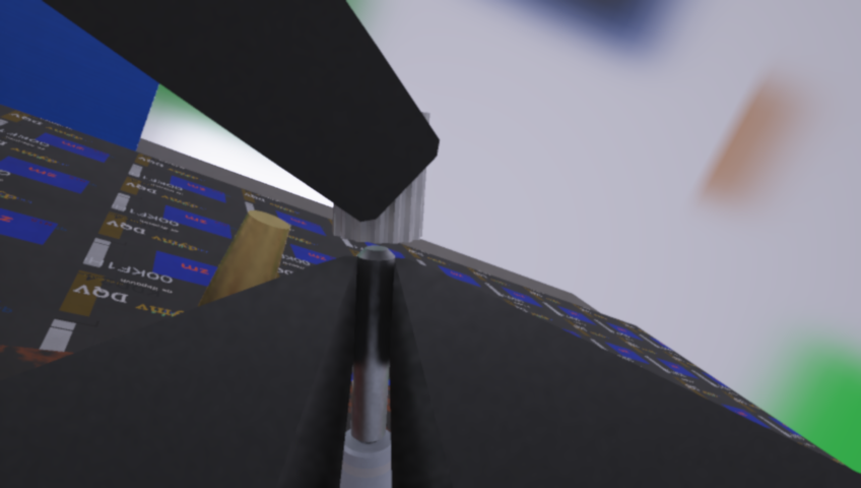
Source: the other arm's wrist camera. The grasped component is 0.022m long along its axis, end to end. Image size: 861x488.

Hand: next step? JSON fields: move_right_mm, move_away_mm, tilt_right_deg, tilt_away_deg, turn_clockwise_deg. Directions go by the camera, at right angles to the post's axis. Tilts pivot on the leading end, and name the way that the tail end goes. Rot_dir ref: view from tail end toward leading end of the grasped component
{"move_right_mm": -0.1, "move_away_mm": 0.0, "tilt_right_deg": 0, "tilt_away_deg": 0, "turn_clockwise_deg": 0}
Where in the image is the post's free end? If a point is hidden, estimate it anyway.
(376, 248)
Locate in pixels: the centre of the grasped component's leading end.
(377, 233)
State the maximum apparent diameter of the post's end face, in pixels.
22
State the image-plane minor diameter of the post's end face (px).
5
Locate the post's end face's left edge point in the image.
(365, 247)
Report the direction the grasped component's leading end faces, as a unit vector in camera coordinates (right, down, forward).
[-0.07, 0.98, 0.21]
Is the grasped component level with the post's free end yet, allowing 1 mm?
no
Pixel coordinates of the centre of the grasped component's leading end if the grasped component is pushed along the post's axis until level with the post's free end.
(376, 248)
